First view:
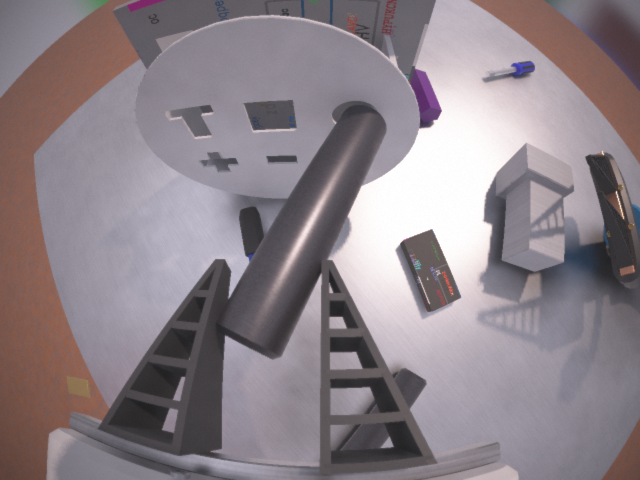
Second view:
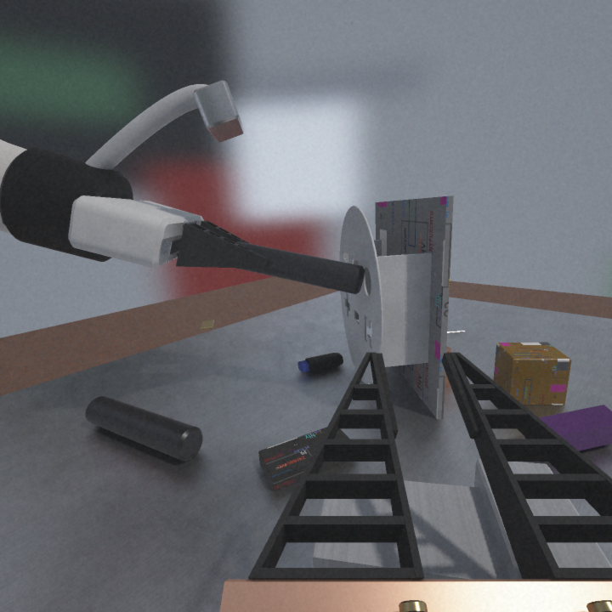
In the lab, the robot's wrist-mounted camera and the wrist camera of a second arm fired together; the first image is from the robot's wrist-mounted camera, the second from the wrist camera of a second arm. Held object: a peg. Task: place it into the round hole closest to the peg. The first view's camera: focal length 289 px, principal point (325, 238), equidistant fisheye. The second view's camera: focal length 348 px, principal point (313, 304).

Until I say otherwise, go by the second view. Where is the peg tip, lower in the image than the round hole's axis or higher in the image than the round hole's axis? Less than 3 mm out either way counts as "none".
none
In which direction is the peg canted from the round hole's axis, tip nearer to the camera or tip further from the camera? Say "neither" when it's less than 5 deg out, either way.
nearer
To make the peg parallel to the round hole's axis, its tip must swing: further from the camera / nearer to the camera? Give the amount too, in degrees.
21 deg further
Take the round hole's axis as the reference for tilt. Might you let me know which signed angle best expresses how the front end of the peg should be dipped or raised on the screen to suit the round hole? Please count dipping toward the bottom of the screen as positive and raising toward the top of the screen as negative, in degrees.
-16°
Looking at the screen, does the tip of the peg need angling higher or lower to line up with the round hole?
Higher
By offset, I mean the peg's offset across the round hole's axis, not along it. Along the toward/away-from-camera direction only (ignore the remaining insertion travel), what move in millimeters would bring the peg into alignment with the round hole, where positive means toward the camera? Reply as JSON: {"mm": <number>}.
{"mm": -4.7}
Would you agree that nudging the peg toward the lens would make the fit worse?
Yes
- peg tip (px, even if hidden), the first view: (365, 122)
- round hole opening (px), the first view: (355, 116)
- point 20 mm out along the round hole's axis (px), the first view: (357, 149)
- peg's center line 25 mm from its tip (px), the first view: (346, 154)
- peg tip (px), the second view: (361, 280)
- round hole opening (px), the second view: (367, 281)
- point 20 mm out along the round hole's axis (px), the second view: (342, 283)
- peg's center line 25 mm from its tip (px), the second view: (330, 274)
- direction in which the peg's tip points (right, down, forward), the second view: [0.94, 0.22, -0.25]
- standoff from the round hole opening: 5.6 mm
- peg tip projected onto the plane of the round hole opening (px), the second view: (368, 280)
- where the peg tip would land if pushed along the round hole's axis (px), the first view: (364, 113)
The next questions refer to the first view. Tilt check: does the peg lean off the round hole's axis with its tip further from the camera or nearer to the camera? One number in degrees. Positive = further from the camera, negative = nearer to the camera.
+16
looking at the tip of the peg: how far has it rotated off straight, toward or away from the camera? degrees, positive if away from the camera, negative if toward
+16°
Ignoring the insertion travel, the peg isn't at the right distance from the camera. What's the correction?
Move it farther from the camera.
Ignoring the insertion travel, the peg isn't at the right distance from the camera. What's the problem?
It's too close to the camera.
